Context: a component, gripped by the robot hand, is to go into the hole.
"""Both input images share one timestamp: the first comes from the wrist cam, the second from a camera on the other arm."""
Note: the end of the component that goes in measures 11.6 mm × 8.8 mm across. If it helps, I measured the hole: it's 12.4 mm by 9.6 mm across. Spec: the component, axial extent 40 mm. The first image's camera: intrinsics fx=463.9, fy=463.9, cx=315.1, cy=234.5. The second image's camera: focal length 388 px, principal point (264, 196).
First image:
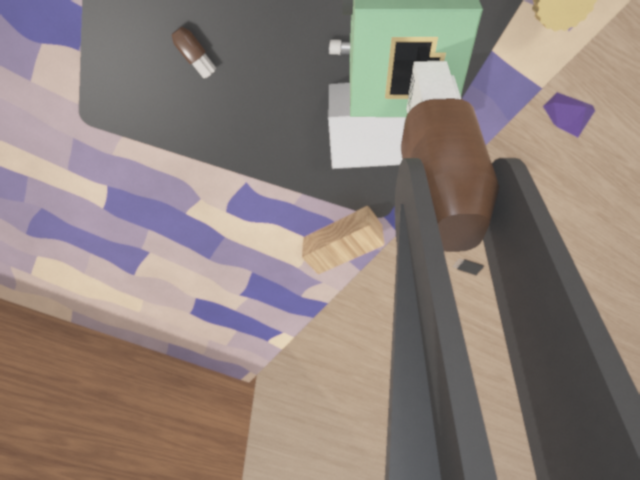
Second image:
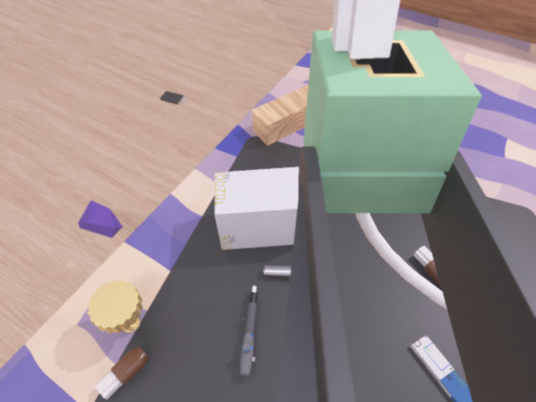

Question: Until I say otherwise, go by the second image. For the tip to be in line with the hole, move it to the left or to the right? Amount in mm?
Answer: Right, 4.5 mm

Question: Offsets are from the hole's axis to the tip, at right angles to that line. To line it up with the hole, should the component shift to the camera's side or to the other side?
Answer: the camera's side

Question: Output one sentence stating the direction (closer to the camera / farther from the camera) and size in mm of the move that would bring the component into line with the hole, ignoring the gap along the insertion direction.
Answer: Move it 2.2 mm closer to the camera.

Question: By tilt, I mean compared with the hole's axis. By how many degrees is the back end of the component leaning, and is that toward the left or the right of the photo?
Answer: 2°, toward the left.

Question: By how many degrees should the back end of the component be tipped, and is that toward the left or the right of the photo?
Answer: 2°, toward the right.
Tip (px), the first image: (425, 85)
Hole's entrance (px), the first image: (409, 69)
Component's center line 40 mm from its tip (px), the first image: (459, 231)
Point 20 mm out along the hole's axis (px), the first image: (419, 128)
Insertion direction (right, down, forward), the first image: [0.04, -0.76, 0.64]
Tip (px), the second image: (363, 45)
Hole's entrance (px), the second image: (387, 57)
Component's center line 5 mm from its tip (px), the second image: (367, 17)
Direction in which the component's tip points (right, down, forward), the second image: [0.03, 0.73, 0.68]
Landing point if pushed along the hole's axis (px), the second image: (362, 49)
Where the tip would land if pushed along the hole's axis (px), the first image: (425, 83)

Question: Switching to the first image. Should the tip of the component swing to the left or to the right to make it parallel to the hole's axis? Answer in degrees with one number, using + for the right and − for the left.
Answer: 1
